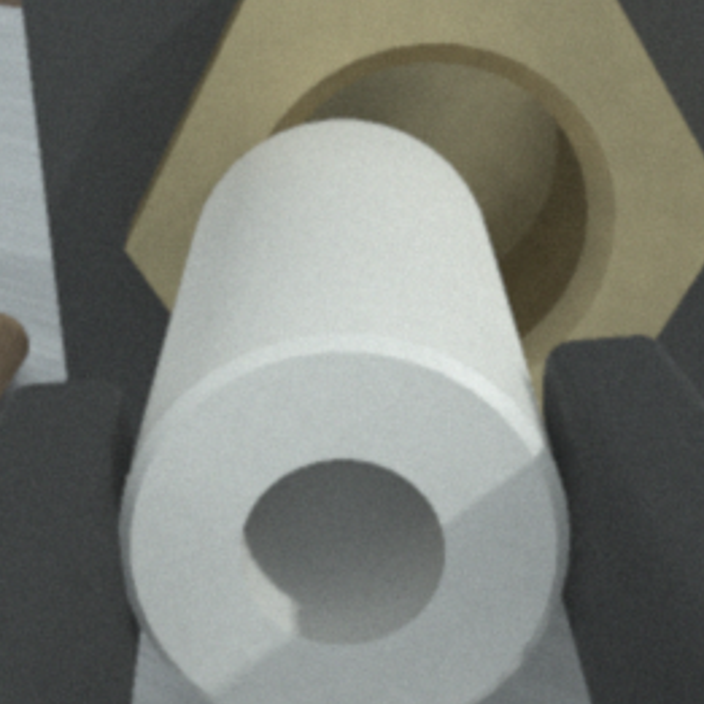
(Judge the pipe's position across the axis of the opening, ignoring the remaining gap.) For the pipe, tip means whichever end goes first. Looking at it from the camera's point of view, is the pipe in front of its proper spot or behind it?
behind
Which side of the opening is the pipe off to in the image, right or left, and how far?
Left, 7.6 mm
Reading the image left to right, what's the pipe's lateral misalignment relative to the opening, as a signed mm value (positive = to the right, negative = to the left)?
-7.6 mm
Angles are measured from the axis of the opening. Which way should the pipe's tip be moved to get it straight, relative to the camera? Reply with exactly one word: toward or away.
toward
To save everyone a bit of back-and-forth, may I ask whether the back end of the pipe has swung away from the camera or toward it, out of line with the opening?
Toward
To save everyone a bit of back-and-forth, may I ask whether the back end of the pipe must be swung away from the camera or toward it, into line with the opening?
Away
